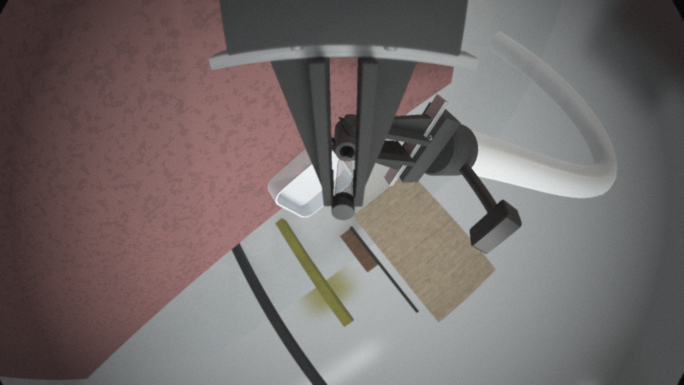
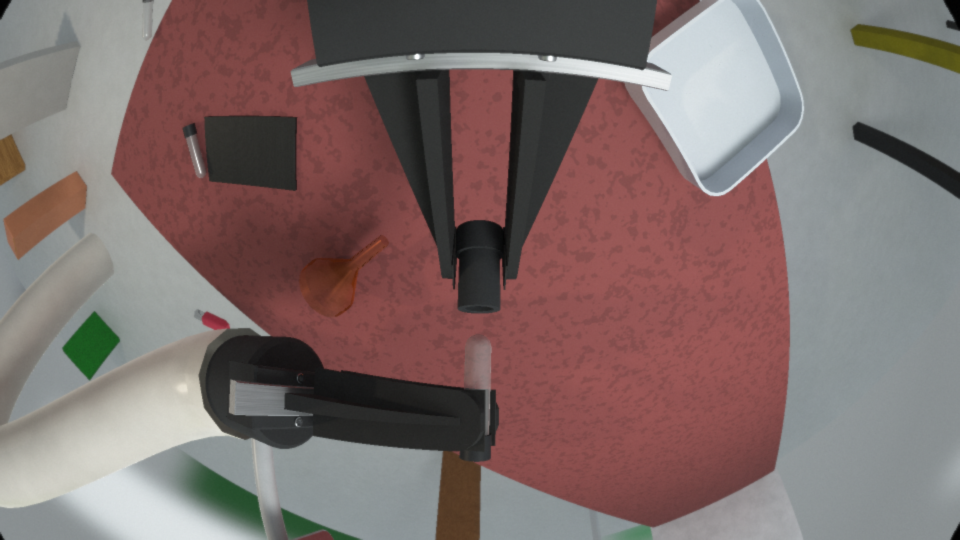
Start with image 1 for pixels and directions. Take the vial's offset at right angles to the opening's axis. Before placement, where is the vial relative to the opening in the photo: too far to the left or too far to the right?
It's too far to the left.
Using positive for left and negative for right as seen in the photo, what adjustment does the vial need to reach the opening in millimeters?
-1.5 mm
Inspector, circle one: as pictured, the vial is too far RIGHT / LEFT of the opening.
Left
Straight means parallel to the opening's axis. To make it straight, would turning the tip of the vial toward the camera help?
Yes
